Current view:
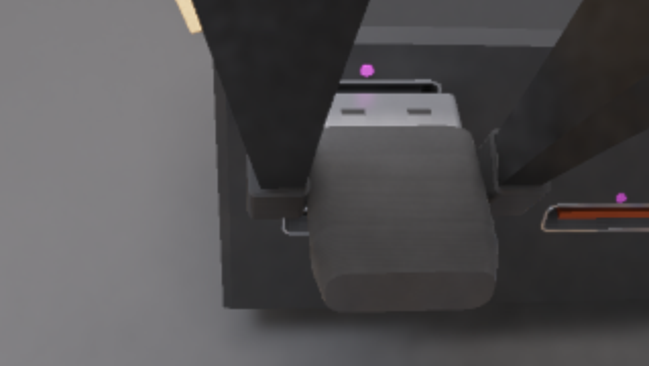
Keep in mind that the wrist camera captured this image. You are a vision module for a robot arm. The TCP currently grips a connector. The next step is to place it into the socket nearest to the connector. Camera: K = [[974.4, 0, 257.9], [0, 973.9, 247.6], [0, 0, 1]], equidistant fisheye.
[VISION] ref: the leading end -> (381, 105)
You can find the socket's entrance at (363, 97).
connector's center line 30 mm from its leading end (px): (404, 250)
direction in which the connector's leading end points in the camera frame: [-0.02, -0.78, 0.63]
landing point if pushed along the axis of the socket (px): (380, 97)
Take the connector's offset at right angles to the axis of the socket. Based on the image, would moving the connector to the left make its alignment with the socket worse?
No
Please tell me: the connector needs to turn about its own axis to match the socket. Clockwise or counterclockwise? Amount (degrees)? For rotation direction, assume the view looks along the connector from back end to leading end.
0 deg
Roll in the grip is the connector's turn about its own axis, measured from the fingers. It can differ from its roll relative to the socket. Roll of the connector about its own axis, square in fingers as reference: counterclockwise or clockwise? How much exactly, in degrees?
0 deg
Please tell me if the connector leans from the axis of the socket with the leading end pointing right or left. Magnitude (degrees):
0 deg
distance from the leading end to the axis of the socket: 2.7 mm
